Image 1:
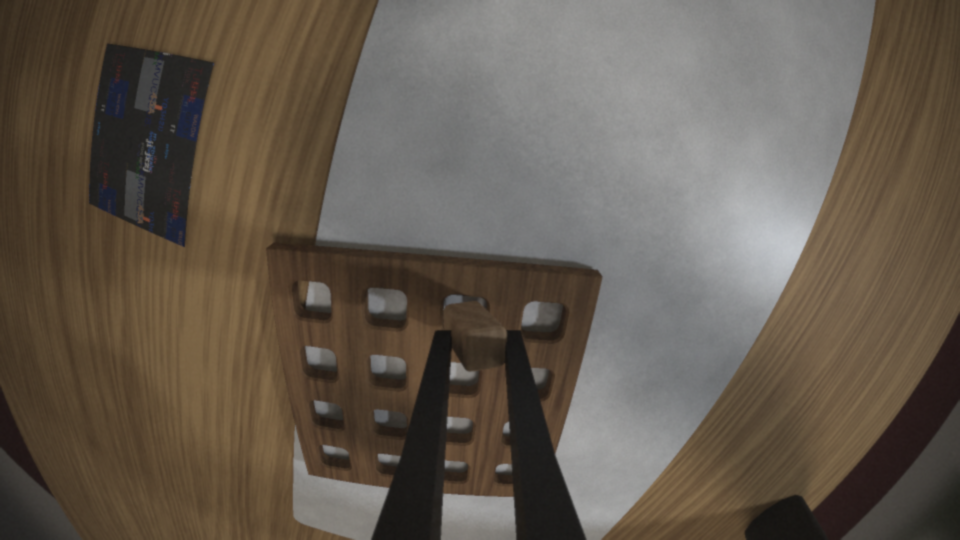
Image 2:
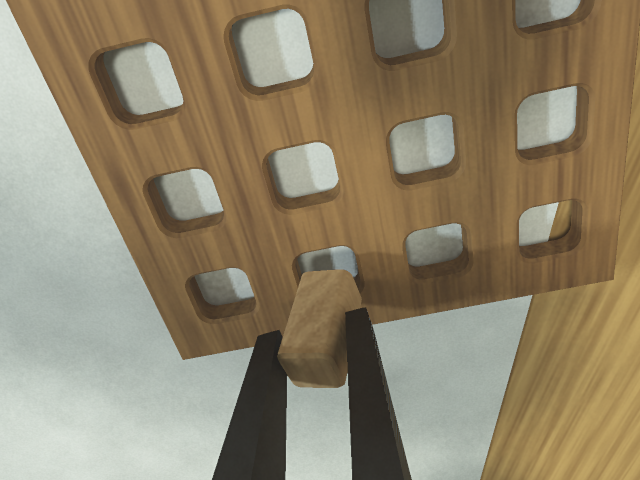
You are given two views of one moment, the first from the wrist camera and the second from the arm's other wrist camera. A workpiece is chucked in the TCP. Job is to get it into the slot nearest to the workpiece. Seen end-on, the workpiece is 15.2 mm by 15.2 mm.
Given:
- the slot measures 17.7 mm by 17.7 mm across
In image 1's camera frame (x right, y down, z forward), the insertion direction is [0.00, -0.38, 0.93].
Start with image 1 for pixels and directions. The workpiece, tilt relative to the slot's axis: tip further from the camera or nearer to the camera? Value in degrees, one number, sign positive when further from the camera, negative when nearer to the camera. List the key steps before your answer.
Tip at (462, 320)
20 mm back along its center line: (477, 339)
If it were straight, that would be at (460, 348)
The difference has a component of 7.7 px nearer to the camera
At about 2.41 px/mm, that's 7.7 / 2.41 = 3.2 mm
Its tail end leans asin(3.2 / 20) = 9° that way, so its tip points further from the camera
=> 9
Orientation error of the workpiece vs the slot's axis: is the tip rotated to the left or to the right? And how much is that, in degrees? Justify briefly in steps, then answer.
Tip at (462, 320)
20 mm back along its center line: (477, 339)
If it were straight, that would be at (460, 348)
The difference has a component of 16.5 px to the right
At about 2.88 px/mm, that's 16.5 / 2.88 = 5.7 mm
Its tail end leans asin(5.7 / 20) = 17° that way, so its tip points to the left
=> left, 17 degrees
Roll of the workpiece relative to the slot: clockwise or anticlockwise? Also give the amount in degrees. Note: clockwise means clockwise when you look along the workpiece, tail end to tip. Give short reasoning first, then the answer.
Across its tip, its midline runs from (445, 322) to (478, 317)
Matched to the slot, that would run from (445, 320) to (478, 319)
So it's rolled about 5° anticlockwise
=> anticlockwise, 5 degrees
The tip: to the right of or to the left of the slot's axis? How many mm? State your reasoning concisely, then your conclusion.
Tip at (462, 320), slot at (464, 316)
Gap along the axis ≈ 4.1 mm
Pushed straight in, it lands at (462, 315)
Its miss has a component of 1.8 px to the left
Scale that way ≈ 2.5 px/mm
Offset = 1.8 / 2.5 = 0.7 mm
=> left, 0.7 mm
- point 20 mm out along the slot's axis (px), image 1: (462, 343)
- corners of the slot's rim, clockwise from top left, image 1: (443, 295), (488, 299), (484, 337), (441, 333)
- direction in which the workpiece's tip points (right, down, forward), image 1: [-0.30, -0.23, 0.93]
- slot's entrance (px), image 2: (328, 275)
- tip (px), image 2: (332, 285)
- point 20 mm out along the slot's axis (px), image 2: (332, 320)
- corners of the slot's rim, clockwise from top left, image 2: (292, 257), (352, 245), (363, 293), (306, 304)
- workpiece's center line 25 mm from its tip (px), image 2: (313, 359)
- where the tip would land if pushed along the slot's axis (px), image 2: (331, 277)
